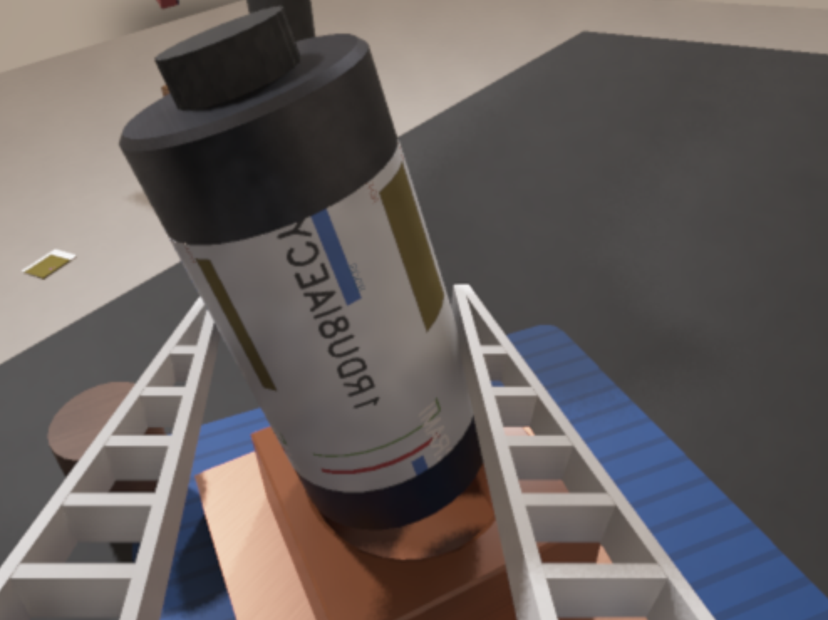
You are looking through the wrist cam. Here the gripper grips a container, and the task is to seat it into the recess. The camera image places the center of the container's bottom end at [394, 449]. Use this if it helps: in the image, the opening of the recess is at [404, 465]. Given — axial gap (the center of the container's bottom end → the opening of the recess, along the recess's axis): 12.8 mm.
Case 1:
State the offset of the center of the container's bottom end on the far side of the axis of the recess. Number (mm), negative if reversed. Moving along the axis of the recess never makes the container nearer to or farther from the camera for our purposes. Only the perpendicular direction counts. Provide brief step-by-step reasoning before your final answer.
Leading end at [394, 449], recess at [404, 465]
Gap along the axis ≈ 12.8 mm
Pushed straight in, it lands at [395, 474]
Its miss has a component of 8.0 px toward the camera
Scale that way ≈ 2.36 px/mm
Offset = 8.0 / 2.36 = 3.4 mm
Final answer: -3.4
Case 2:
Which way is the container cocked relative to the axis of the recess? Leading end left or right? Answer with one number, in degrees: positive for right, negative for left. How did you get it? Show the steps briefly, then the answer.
Leading end at [394, 449]
50 mm back along its center line: [345, 335]
If it were straight, that would be at [385, 335]
The difference has a component of 40.0 px left
At about 3.38 px/mm, that's 40.0 / 3.38 = 11.8 mm
Its rear end leans asin(11.8 / 50) = 14° that way, so its leading end points right
Final answer: 14
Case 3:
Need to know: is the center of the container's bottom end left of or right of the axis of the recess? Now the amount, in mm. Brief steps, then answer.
Leading end at [394, 449], recess at [404, 465]
Gap along the axis ≈ 12.8 mm
Pushed straight in, it lands at [395, 474]
Its miss has a component of 9.3 px left
Scale that way ≈ 2.88 px/mm
Offset = 9.3 / 2.88 = 3.2 mm
Final answer: left, 3.2 mm
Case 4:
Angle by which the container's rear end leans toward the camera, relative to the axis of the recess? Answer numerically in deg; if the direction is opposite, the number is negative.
-3
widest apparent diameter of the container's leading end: 180 px
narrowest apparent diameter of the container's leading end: 133 px
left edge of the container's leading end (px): [310, 468]
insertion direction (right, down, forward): [0.10, 0.83, 0.55]
